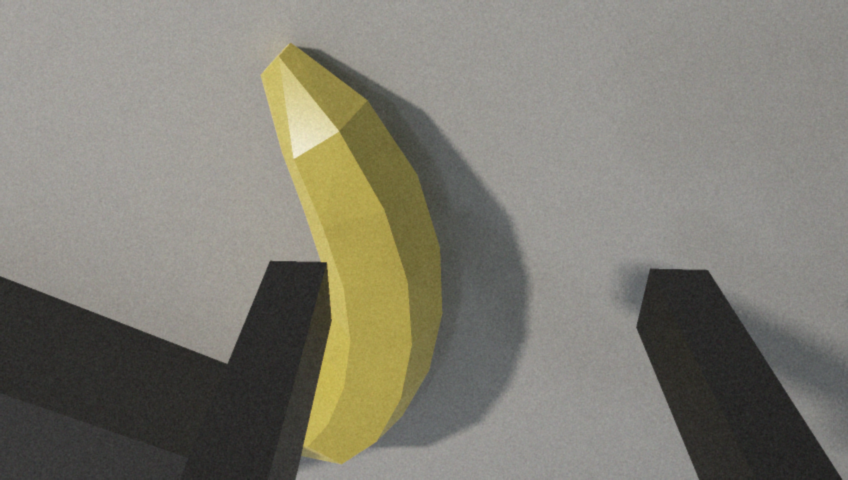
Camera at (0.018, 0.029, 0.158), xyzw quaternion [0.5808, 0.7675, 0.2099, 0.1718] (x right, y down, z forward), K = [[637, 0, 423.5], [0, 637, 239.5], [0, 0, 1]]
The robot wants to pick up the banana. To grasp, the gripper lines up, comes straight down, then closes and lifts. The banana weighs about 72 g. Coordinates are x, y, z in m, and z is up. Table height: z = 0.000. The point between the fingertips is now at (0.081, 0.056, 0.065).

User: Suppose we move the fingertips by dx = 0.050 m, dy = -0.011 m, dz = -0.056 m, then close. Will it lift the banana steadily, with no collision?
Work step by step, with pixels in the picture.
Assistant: Open fingertips: (288, 301) and (479, 305)
Their height above the table: 0.009 m
Way in: clear.
The fingers overlap it by 0.019 m from their tips.
Width at the pads: 0.033 m
Once gripped, the pads press on it about 5° from head-on.
Weight: about 72 g
Center of mass: (361, 306), 0.007 m horizontally from the middle of where it's gripped
The pads can hold that.
Answer: Yes

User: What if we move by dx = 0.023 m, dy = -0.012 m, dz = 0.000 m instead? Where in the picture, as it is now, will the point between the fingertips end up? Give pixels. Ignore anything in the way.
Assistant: (388, 371)

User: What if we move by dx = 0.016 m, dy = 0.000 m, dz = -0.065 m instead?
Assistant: (452, 200)

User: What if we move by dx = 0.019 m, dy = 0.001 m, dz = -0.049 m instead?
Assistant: (456, 239)
